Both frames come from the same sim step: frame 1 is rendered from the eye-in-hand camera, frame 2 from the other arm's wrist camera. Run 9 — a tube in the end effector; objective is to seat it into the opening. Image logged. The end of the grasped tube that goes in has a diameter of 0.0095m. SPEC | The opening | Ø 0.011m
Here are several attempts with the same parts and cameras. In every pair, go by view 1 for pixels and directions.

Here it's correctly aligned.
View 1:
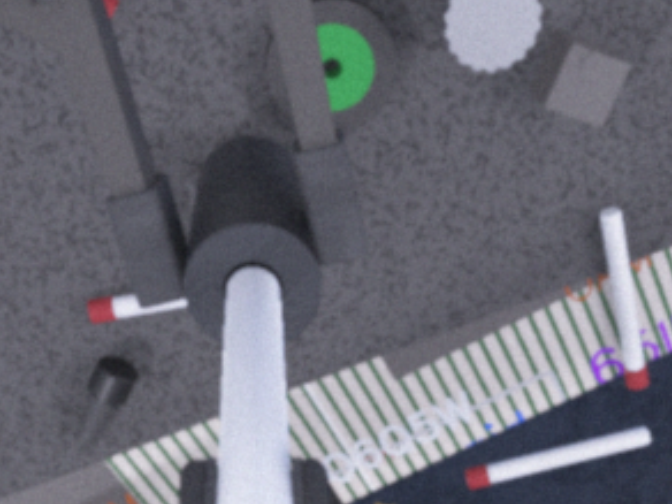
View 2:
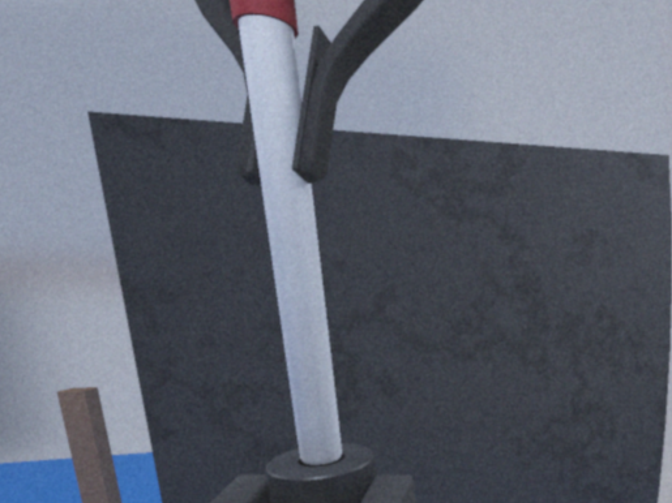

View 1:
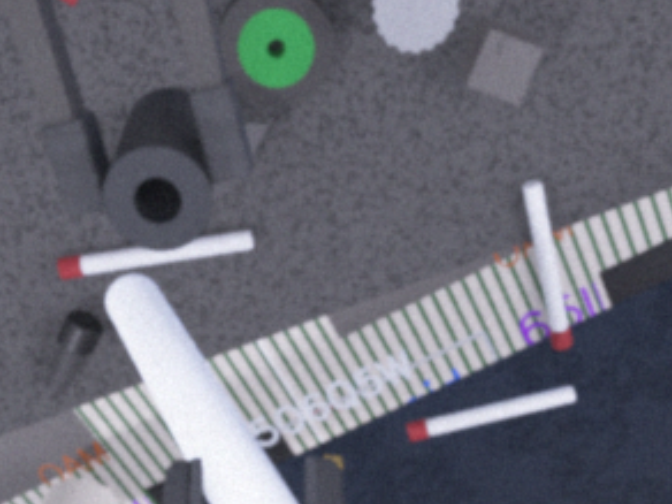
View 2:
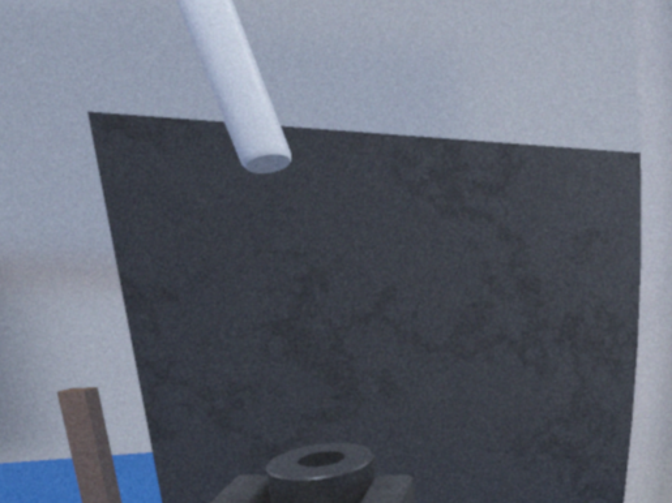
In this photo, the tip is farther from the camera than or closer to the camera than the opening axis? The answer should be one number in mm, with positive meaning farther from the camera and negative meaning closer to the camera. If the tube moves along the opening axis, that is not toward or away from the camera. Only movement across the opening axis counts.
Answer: -4
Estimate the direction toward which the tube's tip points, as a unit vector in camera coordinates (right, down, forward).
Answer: [-0.38, -0.51, 0.77]

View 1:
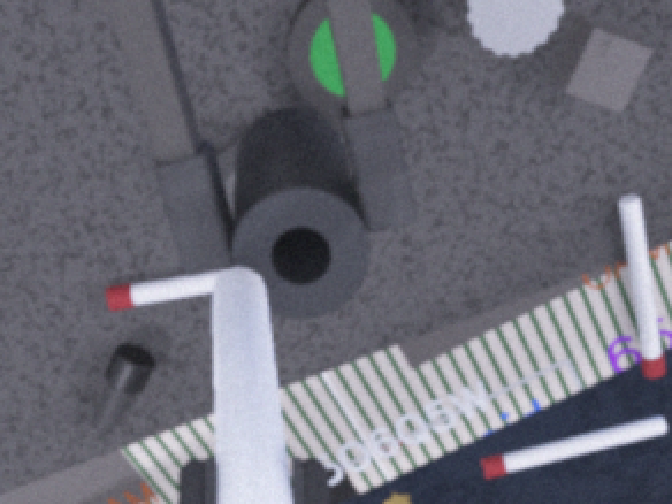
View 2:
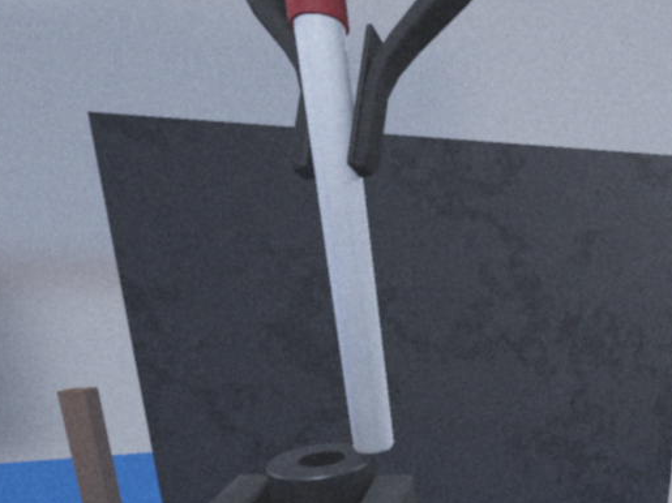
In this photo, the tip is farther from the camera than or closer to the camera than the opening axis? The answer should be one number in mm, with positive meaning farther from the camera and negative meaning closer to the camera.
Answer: 5
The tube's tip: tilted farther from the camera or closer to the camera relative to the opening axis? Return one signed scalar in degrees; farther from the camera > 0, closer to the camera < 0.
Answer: 0
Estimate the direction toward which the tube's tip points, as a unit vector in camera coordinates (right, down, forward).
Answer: [-0.11, -0.54, 0.83]

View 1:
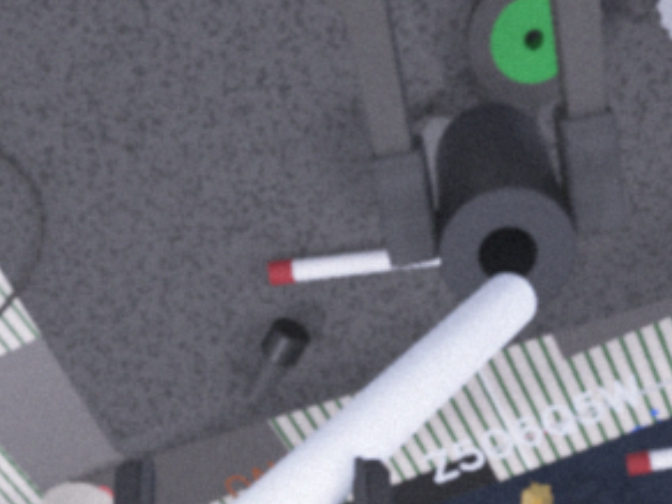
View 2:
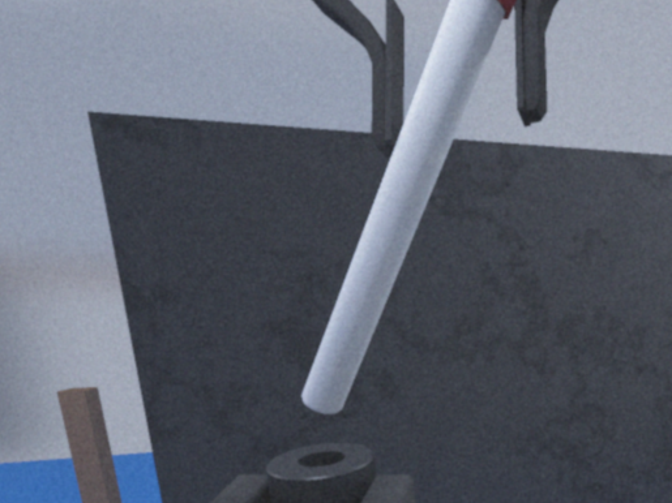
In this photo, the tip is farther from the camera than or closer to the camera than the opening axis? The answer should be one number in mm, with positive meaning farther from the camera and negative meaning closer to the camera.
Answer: 2
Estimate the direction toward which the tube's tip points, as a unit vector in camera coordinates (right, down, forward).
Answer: [0.52, -0.50, 0.69]
